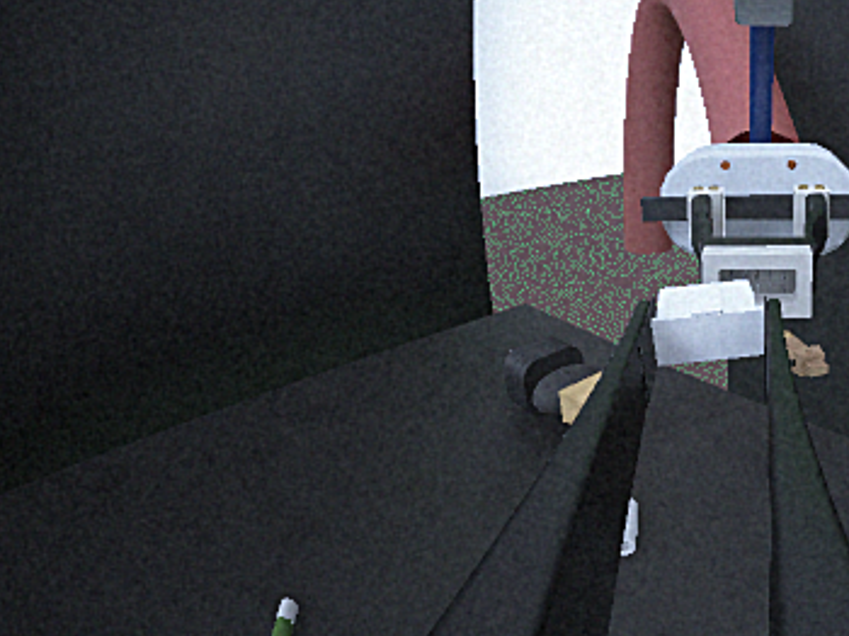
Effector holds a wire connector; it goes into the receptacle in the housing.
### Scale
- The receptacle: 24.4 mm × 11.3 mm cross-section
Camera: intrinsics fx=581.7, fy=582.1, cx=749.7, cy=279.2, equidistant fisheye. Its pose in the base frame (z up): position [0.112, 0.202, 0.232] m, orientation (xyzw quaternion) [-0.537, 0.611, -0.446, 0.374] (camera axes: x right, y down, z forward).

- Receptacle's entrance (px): (757, 286)
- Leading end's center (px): (706, 303)
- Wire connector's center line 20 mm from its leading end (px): (709, 333)
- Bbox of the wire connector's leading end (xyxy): [658, 279, 752, 326]
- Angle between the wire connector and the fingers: 14 deg
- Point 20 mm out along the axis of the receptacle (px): (756, 310)
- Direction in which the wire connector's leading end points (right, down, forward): [-0.10, -0.32, 0.94]
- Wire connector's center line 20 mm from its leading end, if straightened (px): (698, 333)
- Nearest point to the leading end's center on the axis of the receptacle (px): (756, 319)
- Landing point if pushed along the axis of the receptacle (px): (713, 272)
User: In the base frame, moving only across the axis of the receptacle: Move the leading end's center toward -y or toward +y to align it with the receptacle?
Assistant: -y
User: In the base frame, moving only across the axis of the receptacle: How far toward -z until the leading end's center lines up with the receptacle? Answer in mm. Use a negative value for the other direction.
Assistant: 4.3
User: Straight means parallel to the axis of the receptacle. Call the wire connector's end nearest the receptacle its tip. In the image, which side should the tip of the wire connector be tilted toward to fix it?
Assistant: Right
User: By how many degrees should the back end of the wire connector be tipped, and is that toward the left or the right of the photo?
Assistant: 7°, toward the left.
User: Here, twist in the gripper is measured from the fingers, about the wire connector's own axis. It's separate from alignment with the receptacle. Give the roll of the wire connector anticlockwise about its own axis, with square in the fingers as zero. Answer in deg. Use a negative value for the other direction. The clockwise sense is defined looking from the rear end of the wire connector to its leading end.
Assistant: 3
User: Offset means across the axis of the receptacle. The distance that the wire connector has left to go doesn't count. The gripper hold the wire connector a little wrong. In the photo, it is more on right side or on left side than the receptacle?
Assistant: Left side
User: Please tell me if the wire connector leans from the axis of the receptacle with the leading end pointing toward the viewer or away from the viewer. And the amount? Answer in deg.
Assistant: Away, 1 deg
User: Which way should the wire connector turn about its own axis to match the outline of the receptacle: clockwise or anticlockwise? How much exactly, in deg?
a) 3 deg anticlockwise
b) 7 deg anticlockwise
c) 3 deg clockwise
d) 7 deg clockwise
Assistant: c
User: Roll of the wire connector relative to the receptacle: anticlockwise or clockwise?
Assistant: Anticlockwise
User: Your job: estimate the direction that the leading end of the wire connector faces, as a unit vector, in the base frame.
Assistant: [1.00, -0.04, -0.01]
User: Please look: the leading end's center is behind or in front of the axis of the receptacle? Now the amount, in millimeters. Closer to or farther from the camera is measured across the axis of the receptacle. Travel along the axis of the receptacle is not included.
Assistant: In front, 2.7 mm
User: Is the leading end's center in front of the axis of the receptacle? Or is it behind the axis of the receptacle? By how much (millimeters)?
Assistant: In front, 2.7 mm
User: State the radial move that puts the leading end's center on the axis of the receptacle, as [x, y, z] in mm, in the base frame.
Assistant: [-2.2, -13.3, -4.3]
